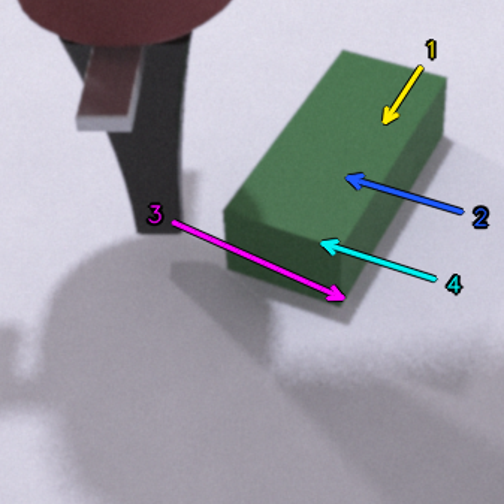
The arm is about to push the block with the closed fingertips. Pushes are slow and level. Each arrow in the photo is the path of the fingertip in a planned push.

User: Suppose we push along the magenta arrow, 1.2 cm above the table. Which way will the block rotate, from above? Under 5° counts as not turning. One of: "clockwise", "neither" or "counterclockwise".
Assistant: counterclockwise
